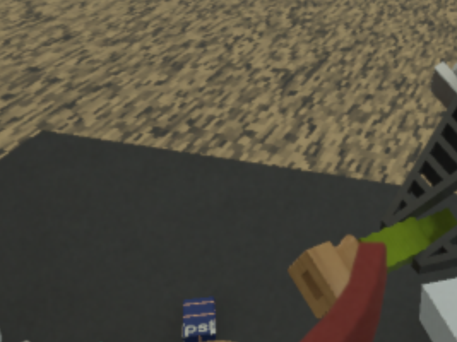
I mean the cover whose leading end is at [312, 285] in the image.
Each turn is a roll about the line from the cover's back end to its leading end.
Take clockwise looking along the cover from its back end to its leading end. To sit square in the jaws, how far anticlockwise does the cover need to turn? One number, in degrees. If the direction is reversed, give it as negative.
-10

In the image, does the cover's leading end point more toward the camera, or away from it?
toward

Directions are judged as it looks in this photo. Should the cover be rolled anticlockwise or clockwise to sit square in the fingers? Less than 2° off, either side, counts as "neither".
anticlockwise

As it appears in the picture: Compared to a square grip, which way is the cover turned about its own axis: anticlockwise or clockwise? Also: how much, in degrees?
clockwise, 10°
